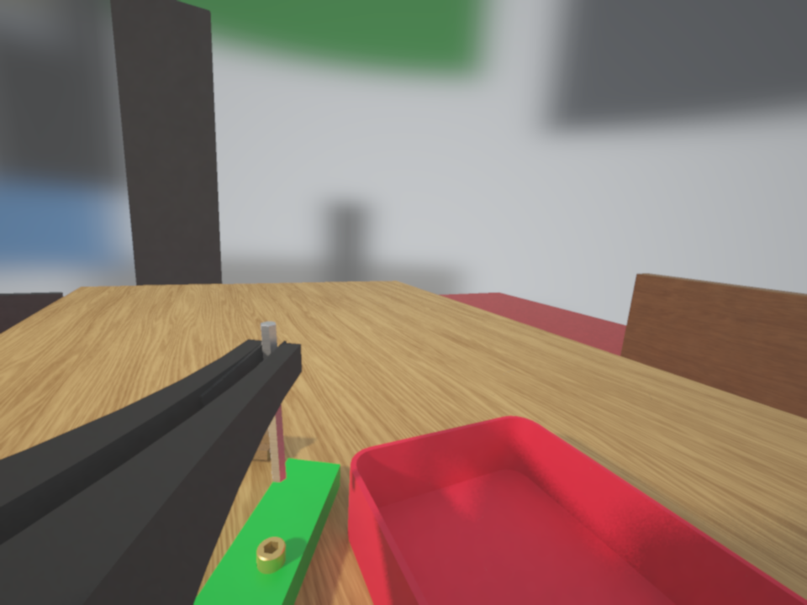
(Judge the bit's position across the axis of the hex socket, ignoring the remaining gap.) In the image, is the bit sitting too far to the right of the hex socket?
Yes

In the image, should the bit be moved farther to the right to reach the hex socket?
No

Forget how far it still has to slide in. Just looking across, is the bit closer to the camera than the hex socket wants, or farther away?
closer

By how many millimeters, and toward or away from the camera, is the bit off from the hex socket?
2 mm toward the camera.

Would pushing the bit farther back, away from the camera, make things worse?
No

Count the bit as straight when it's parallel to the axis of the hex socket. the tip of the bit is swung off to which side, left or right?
right

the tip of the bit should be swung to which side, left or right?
left

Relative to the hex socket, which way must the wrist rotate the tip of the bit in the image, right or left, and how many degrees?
Left, 3 degrees
